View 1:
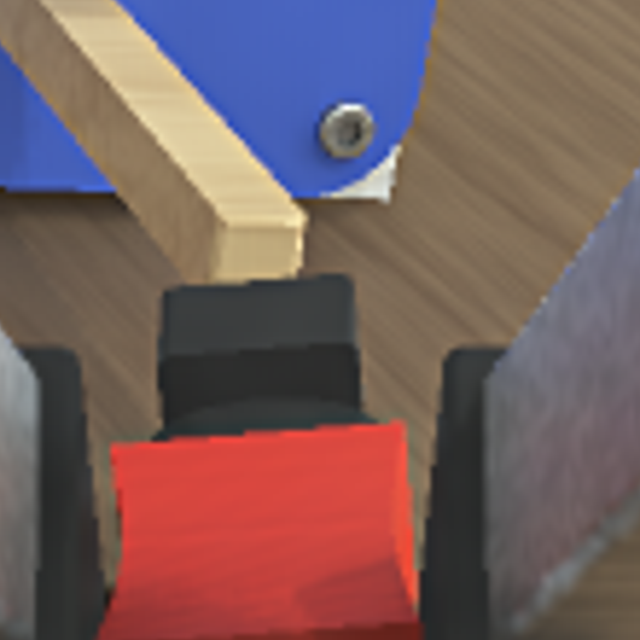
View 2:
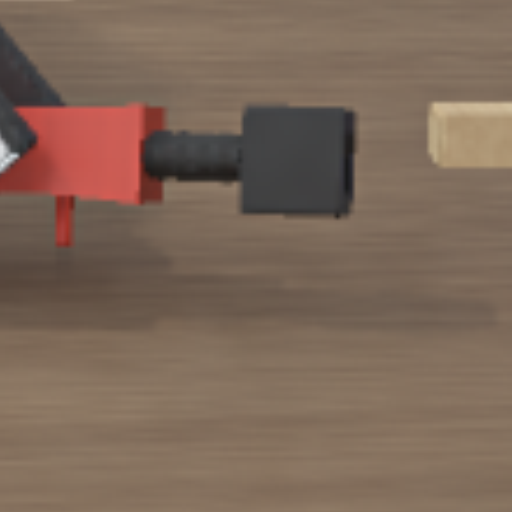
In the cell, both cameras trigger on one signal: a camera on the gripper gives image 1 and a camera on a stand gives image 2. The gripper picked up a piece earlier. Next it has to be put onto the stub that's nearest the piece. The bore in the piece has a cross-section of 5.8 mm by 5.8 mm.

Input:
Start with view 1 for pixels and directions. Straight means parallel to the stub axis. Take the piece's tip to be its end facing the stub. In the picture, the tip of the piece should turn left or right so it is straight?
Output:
left

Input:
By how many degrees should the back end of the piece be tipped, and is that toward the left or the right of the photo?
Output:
18.2°, toward the right.

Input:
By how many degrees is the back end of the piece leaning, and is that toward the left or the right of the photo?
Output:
18.2°, toward the left.

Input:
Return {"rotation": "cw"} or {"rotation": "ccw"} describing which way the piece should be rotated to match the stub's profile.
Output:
{"rotation": "cw"}

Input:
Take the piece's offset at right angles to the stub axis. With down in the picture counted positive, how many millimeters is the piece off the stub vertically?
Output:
2.9 mm

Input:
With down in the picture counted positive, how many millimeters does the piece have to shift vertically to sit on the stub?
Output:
-2.9 mm

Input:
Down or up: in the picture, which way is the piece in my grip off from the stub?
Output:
down

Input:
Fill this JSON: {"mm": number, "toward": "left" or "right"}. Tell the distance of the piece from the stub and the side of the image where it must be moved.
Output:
{"mm": 2.1, "toward": "right"}

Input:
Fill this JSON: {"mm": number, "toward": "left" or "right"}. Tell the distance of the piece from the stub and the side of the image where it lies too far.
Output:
{"mm": 2.1, "toward": "left"}
